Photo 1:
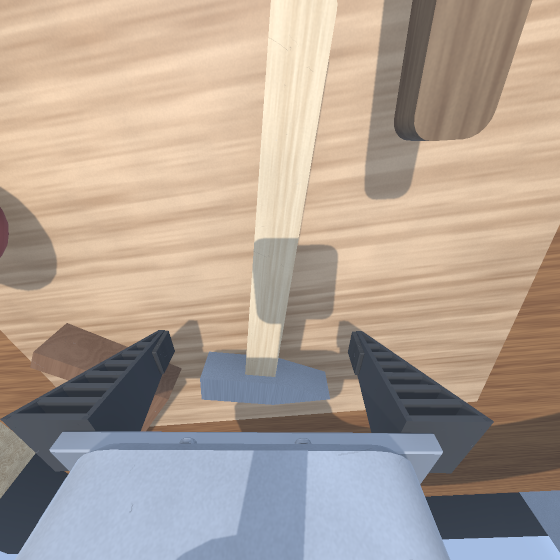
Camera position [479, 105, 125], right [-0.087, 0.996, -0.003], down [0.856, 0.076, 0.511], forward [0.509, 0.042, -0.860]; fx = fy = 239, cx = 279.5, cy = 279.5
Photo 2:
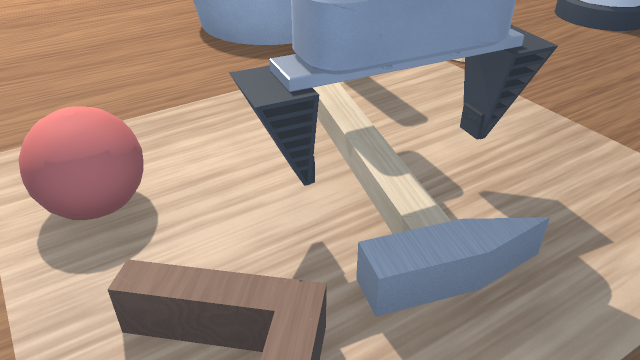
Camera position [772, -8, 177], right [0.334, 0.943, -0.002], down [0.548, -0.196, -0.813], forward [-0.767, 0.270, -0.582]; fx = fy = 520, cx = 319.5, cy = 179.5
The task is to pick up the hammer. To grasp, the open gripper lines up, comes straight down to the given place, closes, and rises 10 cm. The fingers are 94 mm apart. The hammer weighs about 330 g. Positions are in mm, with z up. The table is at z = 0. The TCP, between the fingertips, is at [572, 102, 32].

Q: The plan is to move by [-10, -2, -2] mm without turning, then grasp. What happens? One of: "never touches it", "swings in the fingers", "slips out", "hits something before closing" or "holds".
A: never touches it
